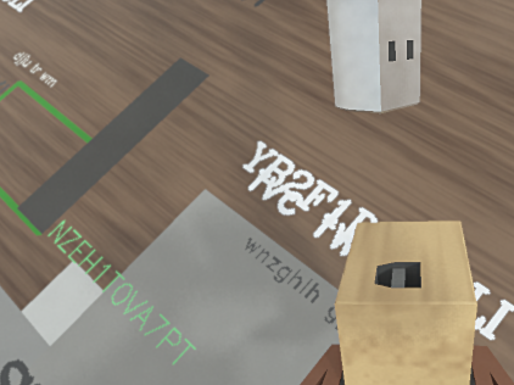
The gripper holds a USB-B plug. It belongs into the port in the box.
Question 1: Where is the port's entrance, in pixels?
(398, 274)
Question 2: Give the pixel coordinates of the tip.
(375, 107)
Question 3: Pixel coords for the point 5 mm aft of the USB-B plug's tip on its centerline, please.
(373, 58)
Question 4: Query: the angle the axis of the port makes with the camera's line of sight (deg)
58
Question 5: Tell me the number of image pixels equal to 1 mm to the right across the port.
5.9
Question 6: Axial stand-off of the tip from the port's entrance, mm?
28.4 mm
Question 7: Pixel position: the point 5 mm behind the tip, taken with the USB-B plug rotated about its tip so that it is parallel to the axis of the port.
(372, 58)
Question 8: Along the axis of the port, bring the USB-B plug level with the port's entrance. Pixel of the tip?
(385, 305)
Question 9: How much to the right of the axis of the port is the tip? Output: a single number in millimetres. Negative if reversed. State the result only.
-2.3
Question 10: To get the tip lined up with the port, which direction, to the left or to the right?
Right
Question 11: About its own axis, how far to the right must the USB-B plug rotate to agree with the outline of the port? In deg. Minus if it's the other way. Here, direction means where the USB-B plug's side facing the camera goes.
31
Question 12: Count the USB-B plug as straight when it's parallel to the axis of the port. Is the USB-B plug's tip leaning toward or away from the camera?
It's leaning toward the camera.
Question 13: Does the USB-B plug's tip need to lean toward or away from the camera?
It needs to lean away from the camera.
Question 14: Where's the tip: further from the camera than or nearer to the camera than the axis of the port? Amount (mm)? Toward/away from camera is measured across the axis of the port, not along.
8.8 mm nearer
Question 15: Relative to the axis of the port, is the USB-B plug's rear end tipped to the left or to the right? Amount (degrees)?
1 degree right
